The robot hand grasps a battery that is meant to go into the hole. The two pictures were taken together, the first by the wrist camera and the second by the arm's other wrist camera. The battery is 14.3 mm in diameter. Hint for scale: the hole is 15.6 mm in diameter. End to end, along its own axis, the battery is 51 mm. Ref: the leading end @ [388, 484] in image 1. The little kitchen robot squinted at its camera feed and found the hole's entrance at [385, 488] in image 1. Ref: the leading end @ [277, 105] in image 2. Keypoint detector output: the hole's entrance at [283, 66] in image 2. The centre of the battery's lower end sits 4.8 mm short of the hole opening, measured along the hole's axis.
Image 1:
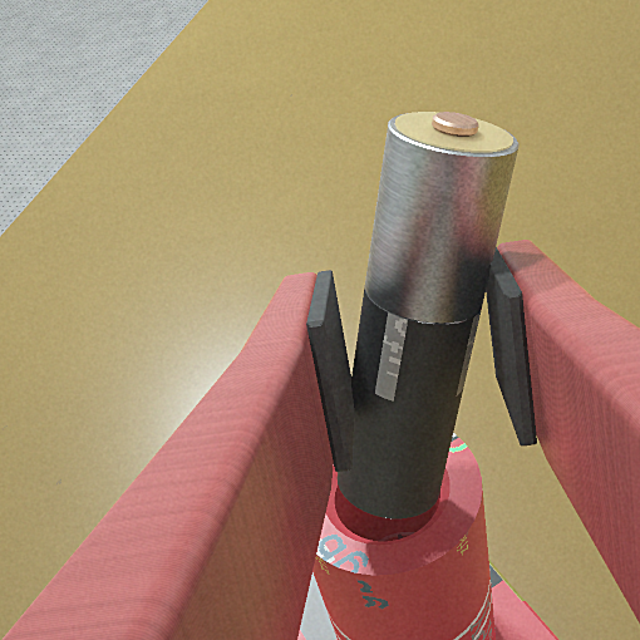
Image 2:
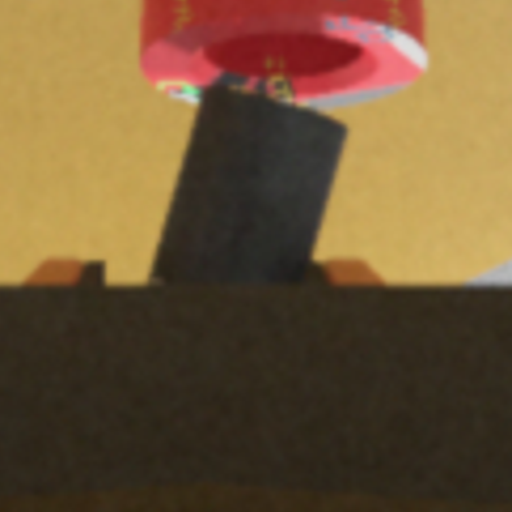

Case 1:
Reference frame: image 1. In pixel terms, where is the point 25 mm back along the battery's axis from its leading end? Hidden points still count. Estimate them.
[417, 328]
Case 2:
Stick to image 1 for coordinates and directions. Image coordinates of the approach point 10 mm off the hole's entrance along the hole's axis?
[376, 445]
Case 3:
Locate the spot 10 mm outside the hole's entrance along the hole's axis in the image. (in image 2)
[284, 166]
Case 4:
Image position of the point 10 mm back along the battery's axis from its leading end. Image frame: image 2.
[247, 207]
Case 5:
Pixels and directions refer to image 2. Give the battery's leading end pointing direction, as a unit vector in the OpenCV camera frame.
[0.28, -0.96, 0.08]
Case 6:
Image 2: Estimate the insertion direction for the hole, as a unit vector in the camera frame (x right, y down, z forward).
[0.00, -0.96, 0.29]
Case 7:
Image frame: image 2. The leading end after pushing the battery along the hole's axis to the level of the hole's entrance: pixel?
[276, 56]
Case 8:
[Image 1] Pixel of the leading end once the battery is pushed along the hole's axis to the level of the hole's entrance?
[392, 504]
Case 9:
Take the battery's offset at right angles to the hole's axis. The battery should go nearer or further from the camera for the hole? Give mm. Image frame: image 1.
Further, 3 mm.
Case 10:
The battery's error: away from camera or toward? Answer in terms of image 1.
Toward the camera.
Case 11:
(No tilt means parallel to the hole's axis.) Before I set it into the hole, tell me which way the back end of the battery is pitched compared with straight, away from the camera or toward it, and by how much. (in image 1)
Away from the camera by 10°
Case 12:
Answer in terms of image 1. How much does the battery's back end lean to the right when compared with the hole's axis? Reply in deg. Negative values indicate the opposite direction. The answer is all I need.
18
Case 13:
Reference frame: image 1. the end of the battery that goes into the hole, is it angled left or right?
left
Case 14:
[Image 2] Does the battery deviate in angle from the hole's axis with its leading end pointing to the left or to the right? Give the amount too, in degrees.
17° right
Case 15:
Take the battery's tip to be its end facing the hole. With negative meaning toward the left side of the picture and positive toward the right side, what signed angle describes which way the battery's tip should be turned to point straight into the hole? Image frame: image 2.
-17°
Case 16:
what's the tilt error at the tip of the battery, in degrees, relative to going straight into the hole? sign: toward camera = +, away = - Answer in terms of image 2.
+11°
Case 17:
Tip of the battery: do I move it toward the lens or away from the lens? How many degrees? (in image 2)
Away from the lens, 11°
